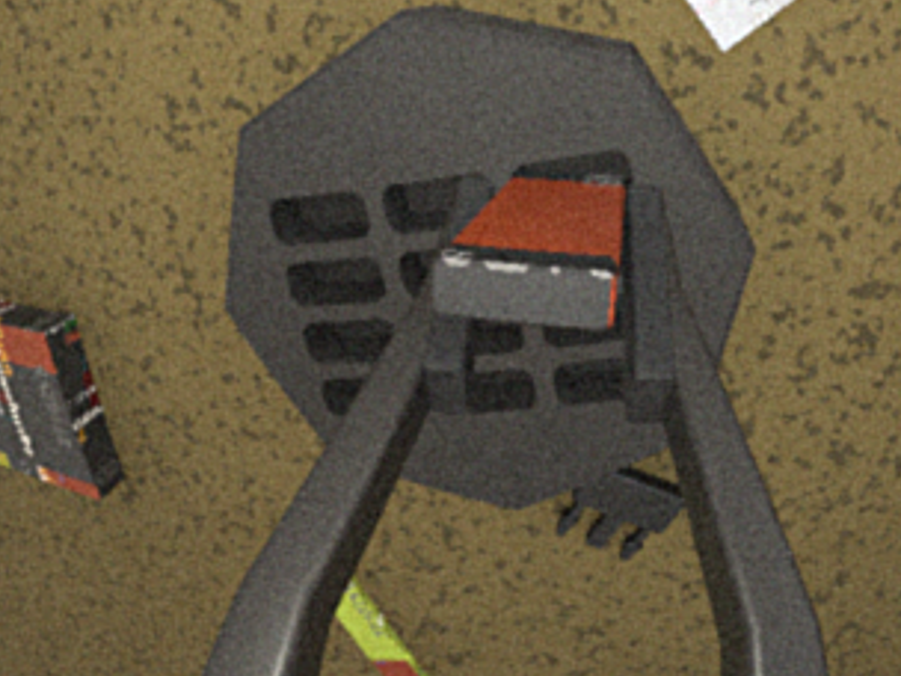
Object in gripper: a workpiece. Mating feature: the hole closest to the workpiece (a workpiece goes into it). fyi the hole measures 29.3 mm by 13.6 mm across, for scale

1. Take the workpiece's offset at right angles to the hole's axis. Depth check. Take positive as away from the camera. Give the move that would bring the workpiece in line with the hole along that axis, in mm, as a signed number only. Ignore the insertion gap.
+3.7

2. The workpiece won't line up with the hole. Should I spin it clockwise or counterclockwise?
Spin it 13.1° counterclockwise.

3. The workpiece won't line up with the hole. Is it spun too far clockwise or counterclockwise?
It's spun 13.1° too far clockwise.

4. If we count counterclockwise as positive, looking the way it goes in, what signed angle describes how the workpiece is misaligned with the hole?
-13.1°

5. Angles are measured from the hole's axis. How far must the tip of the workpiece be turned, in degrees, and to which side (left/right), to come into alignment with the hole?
1.8 degrees, left

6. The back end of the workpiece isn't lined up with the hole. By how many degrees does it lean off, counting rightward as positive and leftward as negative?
-1.8°

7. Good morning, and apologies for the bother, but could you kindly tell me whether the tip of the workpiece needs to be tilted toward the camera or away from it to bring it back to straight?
Toward

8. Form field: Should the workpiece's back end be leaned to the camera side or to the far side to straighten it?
The back end should be leaned 4.2° to the far side.

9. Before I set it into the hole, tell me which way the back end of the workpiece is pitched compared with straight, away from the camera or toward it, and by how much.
Toward the camera by 4.2°
